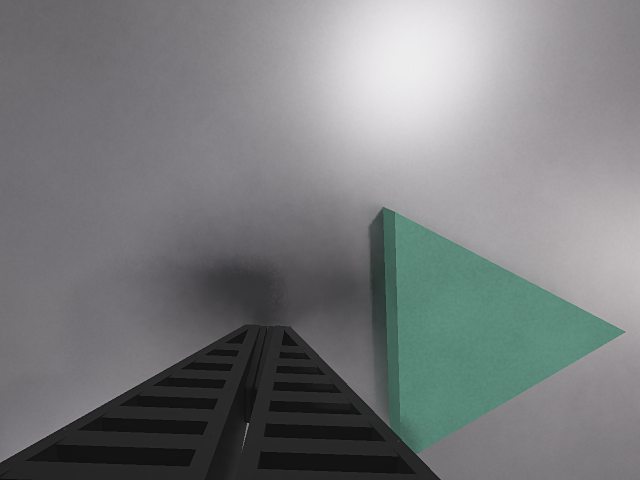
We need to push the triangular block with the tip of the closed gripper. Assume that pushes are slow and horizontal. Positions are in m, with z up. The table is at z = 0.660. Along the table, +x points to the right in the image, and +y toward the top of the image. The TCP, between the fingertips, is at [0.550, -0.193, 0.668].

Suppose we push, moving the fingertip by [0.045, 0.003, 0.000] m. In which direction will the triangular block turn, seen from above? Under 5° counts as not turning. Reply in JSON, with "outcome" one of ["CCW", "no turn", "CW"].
{"outcome": "no turn"}
